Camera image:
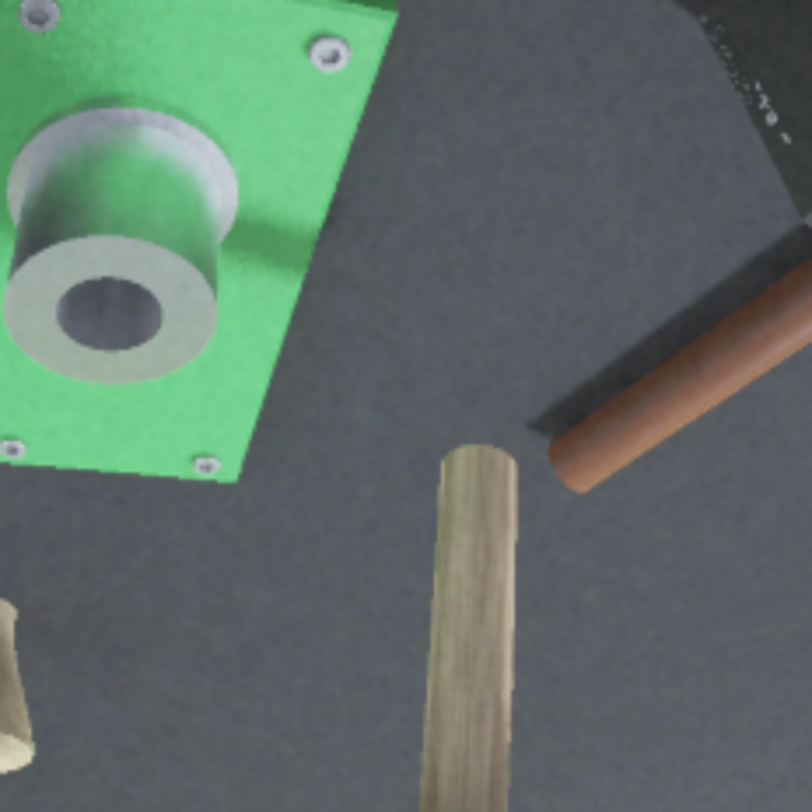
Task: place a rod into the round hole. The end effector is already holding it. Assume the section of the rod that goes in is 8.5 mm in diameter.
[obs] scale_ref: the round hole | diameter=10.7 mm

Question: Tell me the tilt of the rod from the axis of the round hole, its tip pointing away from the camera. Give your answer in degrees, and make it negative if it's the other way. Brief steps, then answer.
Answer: If it were straight, the rod would be seen about 55° from end-on
It's seen about 53° from end-on
Its rear end leans 55 - 53 = 2° nearer to the camera, so its tip points further from the camera
Final answer: 2
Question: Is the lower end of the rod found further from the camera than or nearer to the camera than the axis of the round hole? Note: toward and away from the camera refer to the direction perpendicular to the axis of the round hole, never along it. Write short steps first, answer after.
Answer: Tip at [478, 464], round hole at [109, 315]
Gap along the axis ≈ 4.8 mm
Pushed straight in, it lands at [473, 430]
Its miss has a component of 135.8 px further from the camera
Scale that way ≈ 6.12 px/mm
Offset = 135.8 / 6.12 = 22.2 mm
Final answer: Further
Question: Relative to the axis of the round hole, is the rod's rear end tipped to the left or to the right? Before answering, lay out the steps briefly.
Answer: Tip at [478, 464]
30 mm back along its center line: [468, 707]
If it were straight, that would be at [513, 710]
The difference has a component of 45.6 px to the left
At about 9.94 px/mm, that's 45.6 / 9.94 = 4.6 mm
Its rear end leans asin(4.6 / 30) = 9° that way, so its tip points to the right
Final answer: Left
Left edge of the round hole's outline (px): [56, 320]
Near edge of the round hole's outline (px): [99, 277]
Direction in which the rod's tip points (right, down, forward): [0.10, -0.89, 0.45]
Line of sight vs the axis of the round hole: 46°
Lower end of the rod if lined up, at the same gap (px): [105, 351]
